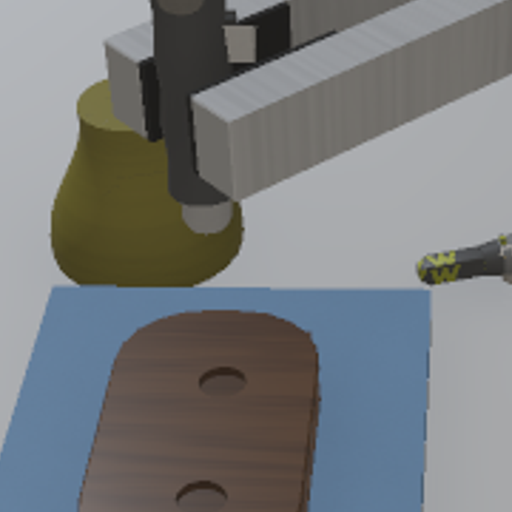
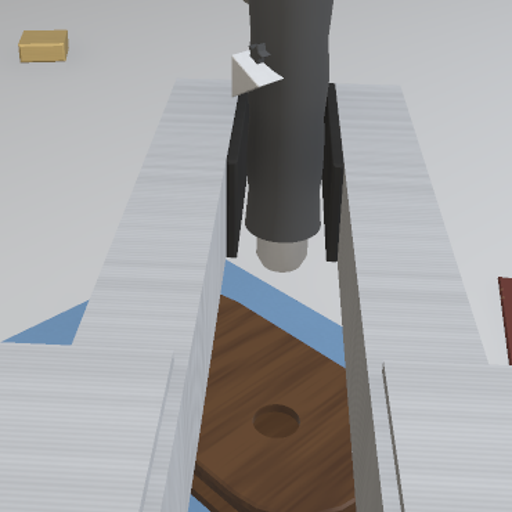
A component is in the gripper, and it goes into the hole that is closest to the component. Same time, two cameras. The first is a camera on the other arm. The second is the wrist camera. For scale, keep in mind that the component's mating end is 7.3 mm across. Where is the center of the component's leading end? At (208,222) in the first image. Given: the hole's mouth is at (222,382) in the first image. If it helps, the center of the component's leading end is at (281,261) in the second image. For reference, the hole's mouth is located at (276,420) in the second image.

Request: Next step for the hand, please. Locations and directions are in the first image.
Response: It's lined up and straight, so guide it straight in.
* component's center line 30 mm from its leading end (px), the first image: (191,36)
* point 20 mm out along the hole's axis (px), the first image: (212,277)
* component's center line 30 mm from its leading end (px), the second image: (288,61)
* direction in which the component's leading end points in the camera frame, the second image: [-0.02, 0.90, 0.44]
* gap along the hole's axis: 29.9 mm
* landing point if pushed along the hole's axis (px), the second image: (275,420)
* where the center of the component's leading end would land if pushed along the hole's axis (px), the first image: (222,382)
